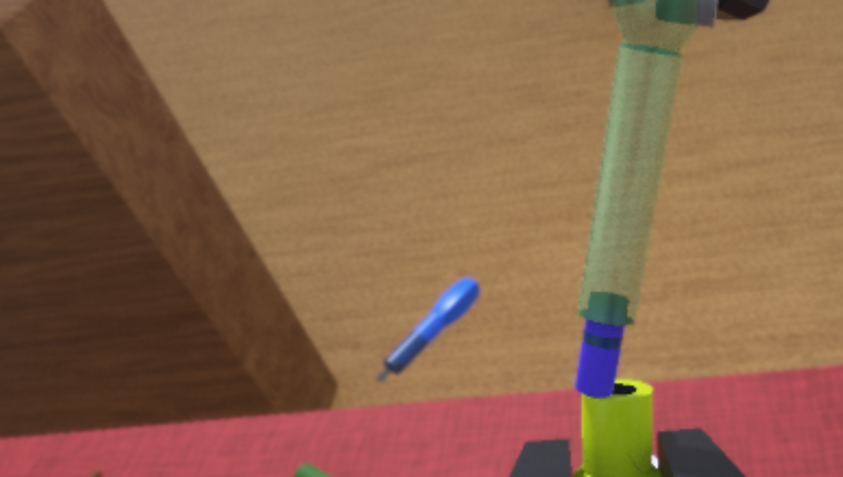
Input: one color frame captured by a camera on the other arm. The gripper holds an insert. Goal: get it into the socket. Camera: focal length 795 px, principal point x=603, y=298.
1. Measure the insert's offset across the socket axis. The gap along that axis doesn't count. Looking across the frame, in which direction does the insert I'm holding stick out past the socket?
To the left.
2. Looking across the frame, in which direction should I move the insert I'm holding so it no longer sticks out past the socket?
To the right.
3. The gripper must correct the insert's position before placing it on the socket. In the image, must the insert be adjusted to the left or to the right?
To the right
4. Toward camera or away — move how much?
2.3 mm away from the camera.
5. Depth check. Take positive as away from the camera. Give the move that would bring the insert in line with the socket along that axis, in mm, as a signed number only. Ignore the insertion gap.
+2.3
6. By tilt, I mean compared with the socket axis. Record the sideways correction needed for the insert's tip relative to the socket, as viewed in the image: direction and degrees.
Right, 10°
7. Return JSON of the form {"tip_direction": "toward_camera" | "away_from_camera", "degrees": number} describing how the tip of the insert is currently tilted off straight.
{"tip_direction": "away_from_camera", "degrees": 2}
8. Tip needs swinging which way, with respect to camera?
Toward the camera.
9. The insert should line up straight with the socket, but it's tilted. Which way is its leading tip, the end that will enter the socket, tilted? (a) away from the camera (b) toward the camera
a
